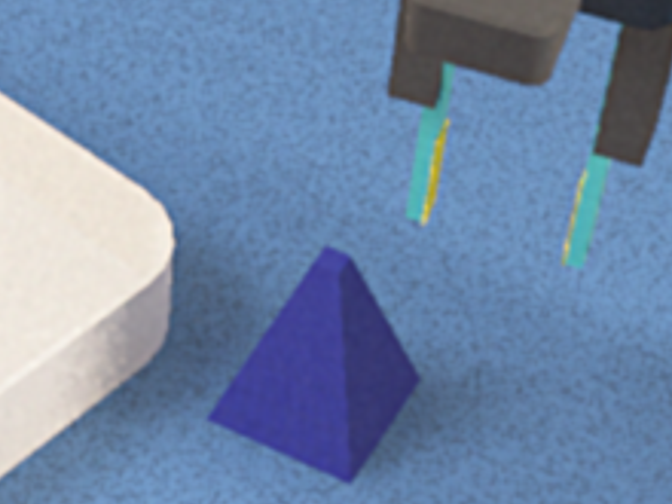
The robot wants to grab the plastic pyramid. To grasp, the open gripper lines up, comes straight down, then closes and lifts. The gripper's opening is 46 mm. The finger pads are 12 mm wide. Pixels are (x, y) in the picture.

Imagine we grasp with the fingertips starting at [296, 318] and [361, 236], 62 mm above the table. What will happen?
It's held firmly, and lifts cleanly.
